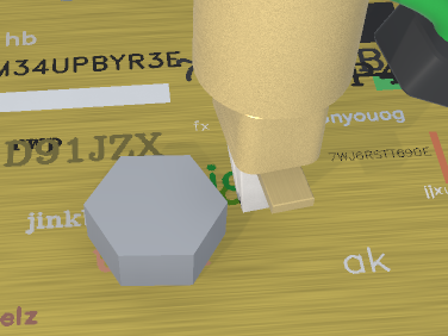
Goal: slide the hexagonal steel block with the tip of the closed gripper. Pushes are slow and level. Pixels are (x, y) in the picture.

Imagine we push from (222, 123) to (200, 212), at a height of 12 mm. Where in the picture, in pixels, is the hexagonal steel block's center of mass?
(156, 219)

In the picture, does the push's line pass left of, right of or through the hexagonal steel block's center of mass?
Right of it

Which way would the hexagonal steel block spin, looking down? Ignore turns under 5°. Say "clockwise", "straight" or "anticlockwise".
clockwise
